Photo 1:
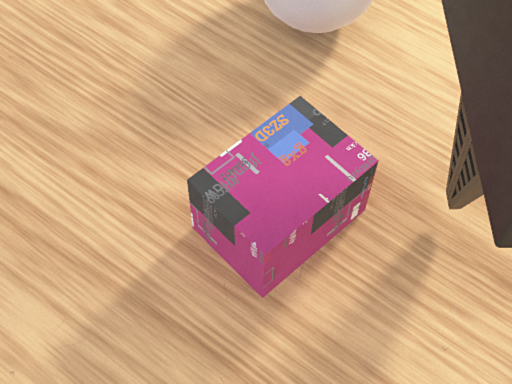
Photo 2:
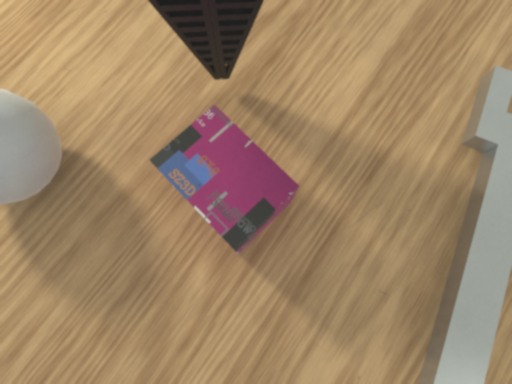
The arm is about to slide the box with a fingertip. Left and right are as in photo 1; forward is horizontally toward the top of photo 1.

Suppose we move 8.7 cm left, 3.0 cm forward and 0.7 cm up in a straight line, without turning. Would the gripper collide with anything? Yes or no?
Yes
